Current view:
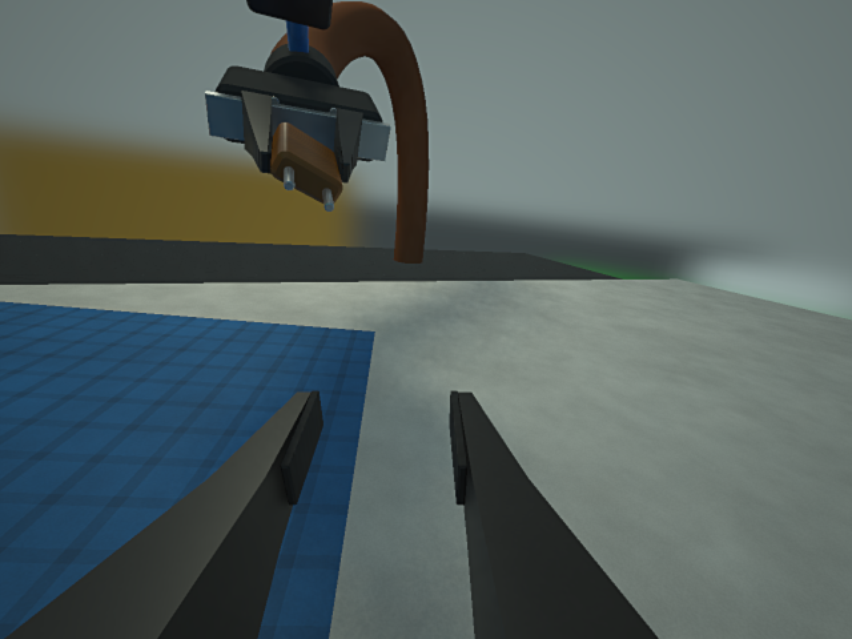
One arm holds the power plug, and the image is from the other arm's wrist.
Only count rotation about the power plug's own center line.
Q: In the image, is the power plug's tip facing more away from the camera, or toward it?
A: Toward

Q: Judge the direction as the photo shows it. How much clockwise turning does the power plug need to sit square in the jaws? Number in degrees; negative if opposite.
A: -25

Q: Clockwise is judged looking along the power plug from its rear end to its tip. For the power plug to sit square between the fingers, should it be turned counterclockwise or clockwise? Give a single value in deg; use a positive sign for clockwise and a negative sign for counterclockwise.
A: 25
